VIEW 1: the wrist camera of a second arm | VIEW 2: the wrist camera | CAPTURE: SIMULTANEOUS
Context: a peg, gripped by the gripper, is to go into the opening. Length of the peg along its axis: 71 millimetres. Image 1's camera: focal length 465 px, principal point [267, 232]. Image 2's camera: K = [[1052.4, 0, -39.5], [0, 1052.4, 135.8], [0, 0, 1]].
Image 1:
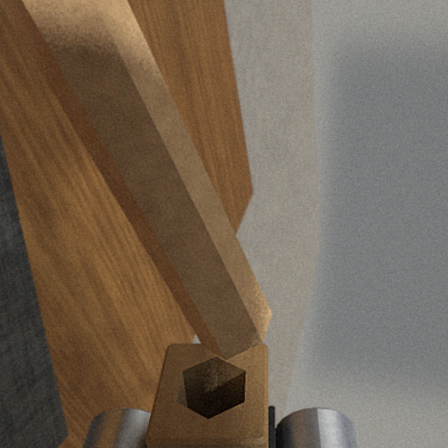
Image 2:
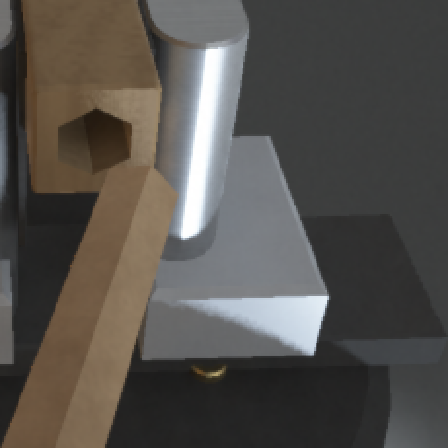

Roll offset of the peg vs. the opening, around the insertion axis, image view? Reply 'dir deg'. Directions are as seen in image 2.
cw 14

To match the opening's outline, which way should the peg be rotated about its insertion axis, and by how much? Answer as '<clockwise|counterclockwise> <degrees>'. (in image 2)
counterclockwise 14

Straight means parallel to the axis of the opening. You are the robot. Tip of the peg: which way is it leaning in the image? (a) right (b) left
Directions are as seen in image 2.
a

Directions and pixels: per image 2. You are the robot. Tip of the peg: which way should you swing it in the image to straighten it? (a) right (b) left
b

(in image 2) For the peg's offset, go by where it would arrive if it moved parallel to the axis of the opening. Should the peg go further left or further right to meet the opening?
left

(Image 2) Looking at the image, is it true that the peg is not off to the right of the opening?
No

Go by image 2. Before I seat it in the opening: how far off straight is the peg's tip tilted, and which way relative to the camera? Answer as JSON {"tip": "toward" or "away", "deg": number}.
{"tip": "away", "deg": 6}
